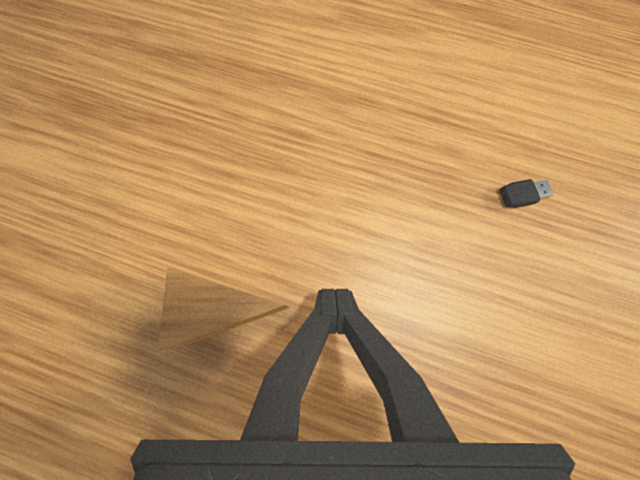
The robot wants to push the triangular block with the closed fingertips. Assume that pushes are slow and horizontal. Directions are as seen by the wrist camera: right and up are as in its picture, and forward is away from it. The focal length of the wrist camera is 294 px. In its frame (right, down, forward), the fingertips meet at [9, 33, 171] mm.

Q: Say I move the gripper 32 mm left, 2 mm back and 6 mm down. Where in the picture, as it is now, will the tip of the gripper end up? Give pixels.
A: [278, 308]

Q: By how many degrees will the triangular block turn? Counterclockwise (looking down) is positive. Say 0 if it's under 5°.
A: 0

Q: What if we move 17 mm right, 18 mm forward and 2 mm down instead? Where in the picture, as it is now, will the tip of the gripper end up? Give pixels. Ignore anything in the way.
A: [359, 295]

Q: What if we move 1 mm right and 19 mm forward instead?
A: [334, 291]

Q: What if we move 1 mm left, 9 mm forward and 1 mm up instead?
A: [331, 293]

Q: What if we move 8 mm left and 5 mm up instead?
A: [320, 289]
